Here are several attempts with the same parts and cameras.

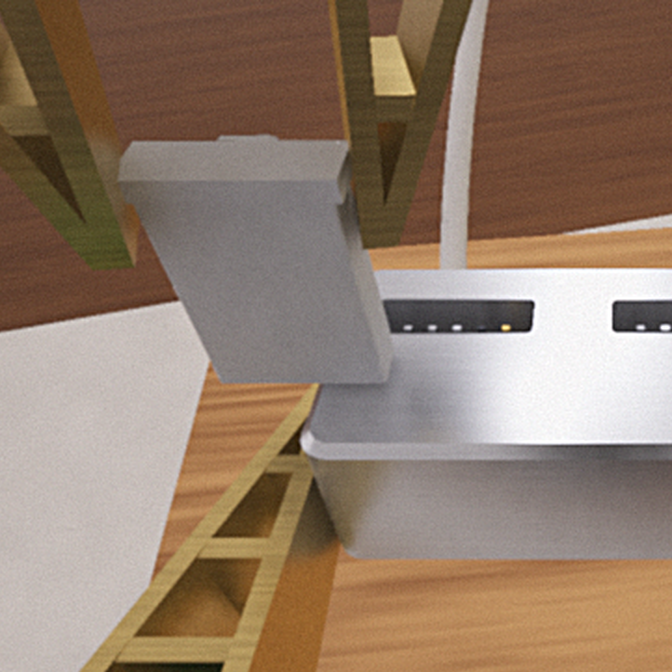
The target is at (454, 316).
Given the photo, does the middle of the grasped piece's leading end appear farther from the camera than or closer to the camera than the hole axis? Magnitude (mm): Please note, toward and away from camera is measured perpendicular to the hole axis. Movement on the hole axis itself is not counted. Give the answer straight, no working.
Closer, 3.2 mm
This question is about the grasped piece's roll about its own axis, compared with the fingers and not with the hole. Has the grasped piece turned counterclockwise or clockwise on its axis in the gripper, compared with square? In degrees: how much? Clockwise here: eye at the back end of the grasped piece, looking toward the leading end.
Clockwise, 17.4 degrees
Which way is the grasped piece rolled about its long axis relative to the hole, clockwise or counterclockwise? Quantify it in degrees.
Counterclockwise, 0.1 degrees
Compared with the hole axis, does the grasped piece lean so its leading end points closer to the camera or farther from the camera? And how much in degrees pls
Farther, 1.8 degrees

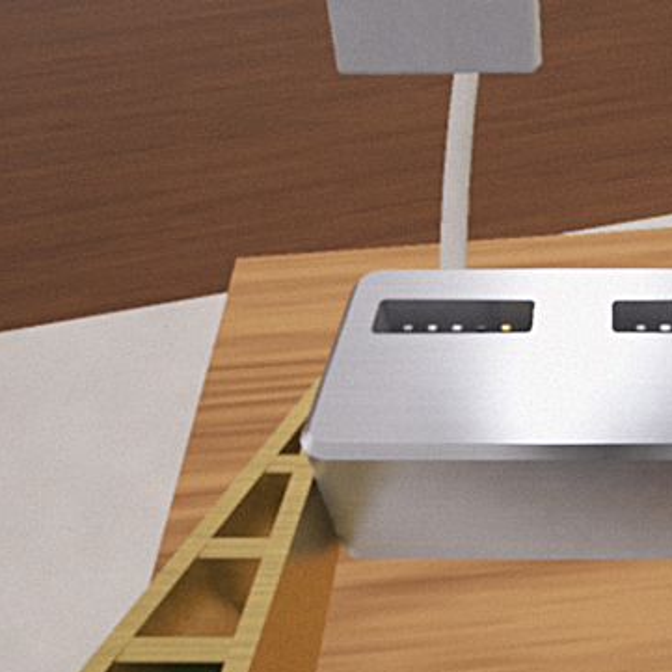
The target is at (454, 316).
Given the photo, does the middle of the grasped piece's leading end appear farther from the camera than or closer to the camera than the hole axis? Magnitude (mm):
Closer, 0.6 mm
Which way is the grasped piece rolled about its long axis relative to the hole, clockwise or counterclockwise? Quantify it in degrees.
Clockwise, 0.2 degrees
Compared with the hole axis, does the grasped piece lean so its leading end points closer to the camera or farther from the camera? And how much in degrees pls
Closer, 17.4 degrees

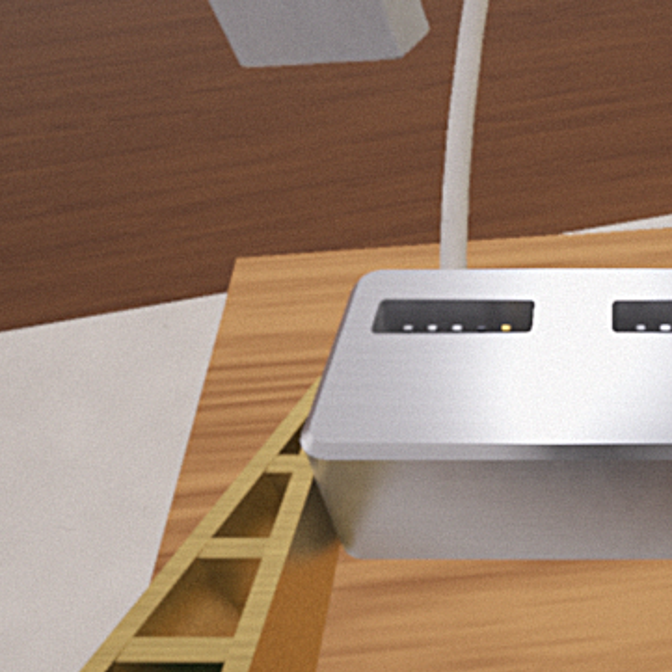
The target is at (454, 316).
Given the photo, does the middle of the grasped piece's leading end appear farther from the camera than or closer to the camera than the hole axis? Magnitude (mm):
Farther, 1.7 mm
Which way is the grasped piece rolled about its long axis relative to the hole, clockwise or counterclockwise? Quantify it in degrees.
Clockwise, 19.0 degrees
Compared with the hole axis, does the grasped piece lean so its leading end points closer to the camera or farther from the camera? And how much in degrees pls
Closer, 4.1 degrees

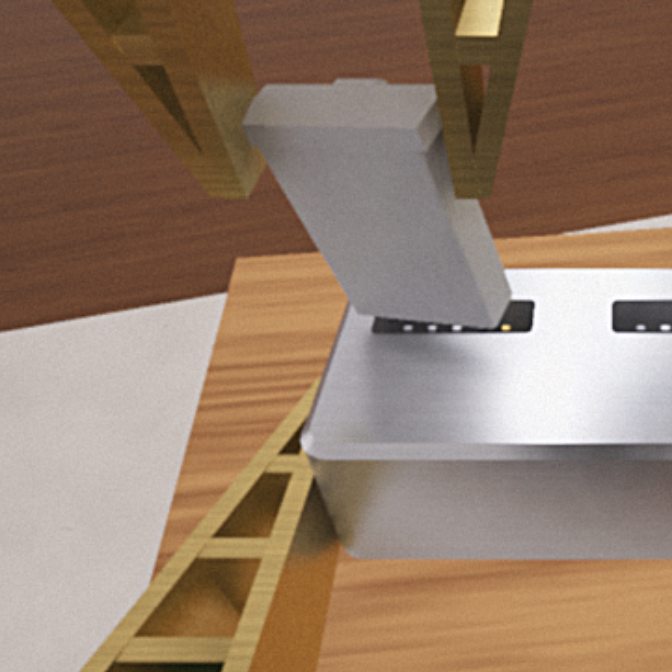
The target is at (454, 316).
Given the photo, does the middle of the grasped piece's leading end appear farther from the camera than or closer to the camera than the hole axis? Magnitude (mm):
Closer, 1.3 mm
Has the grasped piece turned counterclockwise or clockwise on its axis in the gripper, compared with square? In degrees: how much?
Clockwise, 17.4 degrees
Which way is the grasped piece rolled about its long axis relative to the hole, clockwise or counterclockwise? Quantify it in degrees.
Clockwise, 18.0 degrees
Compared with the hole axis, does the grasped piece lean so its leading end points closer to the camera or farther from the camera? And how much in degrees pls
Farther, 3.1 degrees

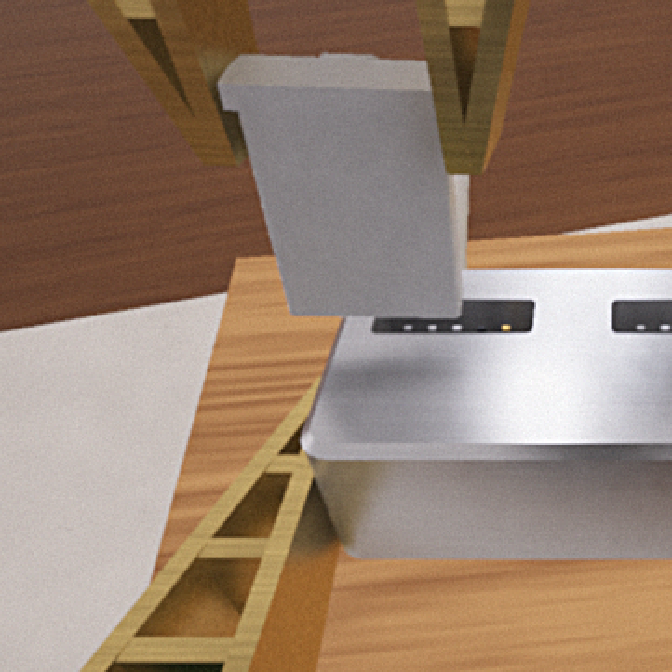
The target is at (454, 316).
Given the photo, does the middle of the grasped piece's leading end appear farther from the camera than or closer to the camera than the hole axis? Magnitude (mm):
Closer, 1.6 mm
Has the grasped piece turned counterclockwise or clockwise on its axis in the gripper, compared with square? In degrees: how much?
Counterclockwise, 8.4 degrees
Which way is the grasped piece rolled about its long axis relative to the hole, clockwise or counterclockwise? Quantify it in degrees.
Counterclockwise, 3.5 degrees
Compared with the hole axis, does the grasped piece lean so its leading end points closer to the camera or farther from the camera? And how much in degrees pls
Closer, 0.9 degrees

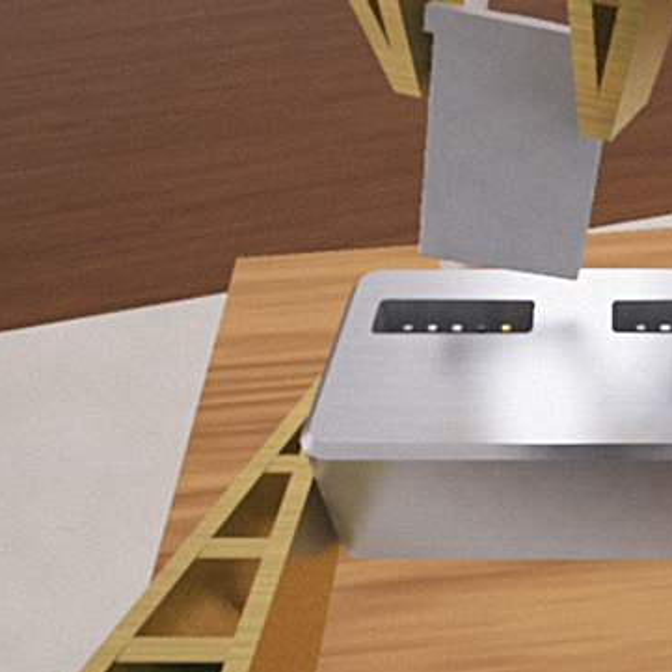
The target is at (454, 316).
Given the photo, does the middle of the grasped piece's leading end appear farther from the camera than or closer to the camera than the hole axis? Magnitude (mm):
Farther, 1.1 mm
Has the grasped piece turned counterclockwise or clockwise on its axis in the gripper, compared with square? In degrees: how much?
Counterclockwise, 25.2 degrees
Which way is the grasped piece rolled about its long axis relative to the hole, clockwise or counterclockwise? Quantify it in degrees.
Clockwise, 0.1 degrees
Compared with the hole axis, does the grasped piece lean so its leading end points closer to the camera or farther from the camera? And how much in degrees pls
Closer, 14.4 degrees

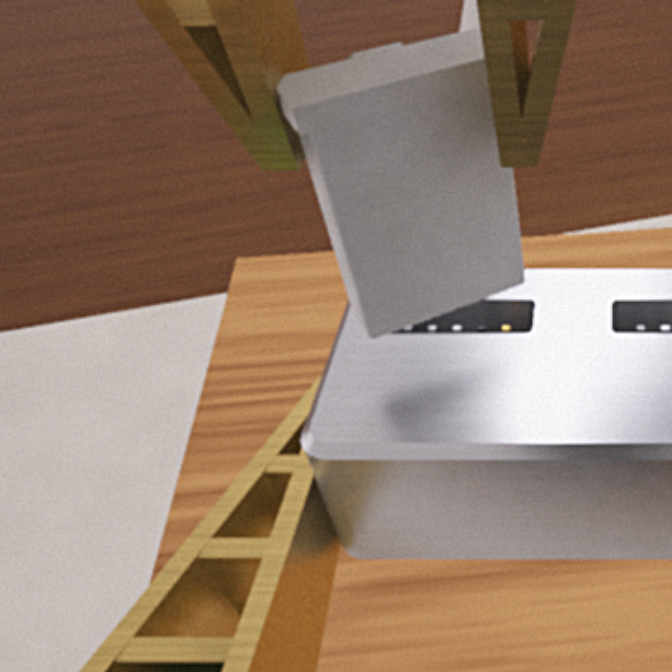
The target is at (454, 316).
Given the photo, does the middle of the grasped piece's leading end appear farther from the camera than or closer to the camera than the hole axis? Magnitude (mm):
Closer, 4.3 mm
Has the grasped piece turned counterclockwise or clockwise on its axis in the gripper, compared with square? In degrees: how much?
Counterclockwise, 31.3 degrees
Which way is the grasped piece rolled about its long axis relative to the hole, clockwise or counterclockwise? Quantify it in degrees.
Counterclockwise, 31.3 degrees
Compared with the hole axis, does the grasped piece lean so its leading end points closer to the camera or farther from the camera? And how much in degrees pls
Closer, 0.3 degrees

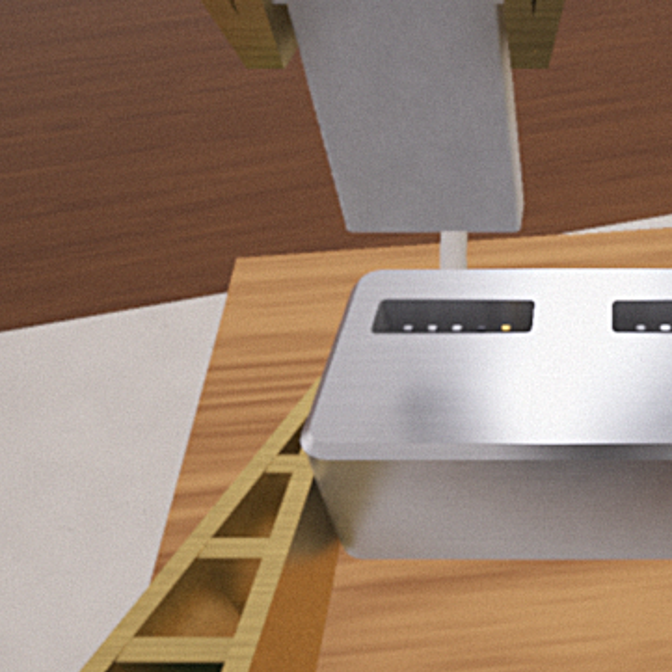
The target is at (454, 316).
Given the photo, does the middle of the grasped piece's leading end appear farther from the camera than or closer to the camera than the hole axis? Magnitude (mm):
0.0 mm
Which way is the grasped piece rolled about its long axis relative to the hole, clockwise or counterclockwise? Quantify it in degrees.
0.0 degrees
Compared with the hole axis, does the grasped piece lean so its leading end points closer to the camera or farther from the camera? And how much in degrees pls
0.0 degrees
